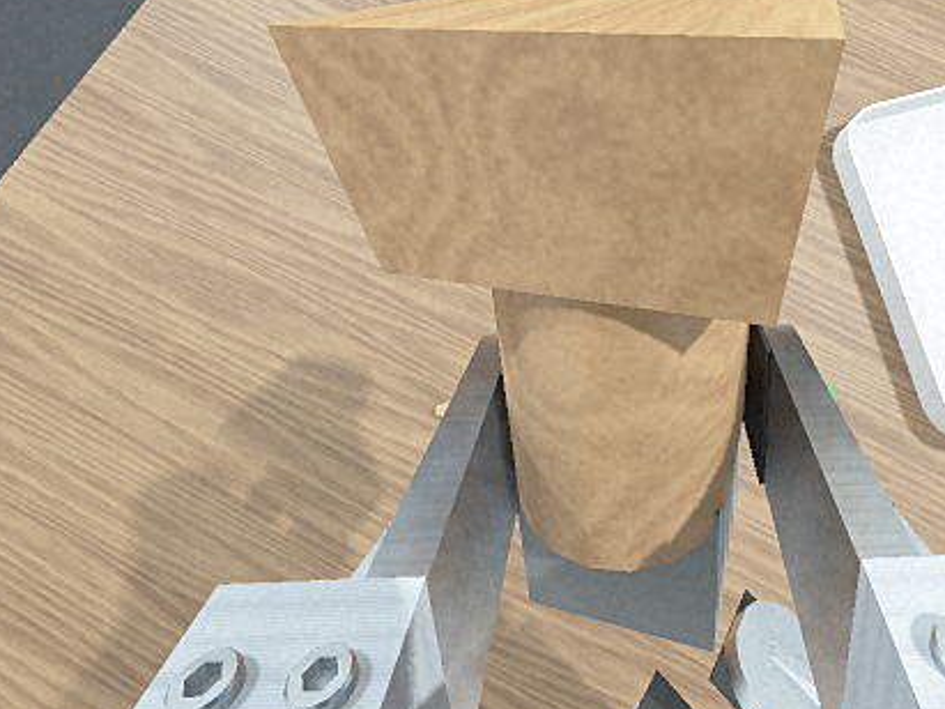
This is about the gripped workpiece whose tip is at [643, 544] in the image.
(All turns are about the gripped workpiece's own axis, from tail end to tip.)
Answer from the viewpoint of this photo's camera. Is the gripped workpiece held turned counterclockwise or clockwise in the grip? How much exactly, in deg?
17 deg clockwise
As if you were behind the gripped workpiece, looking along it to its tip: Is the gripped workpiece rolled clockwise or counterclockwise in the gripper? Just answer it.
clockwise
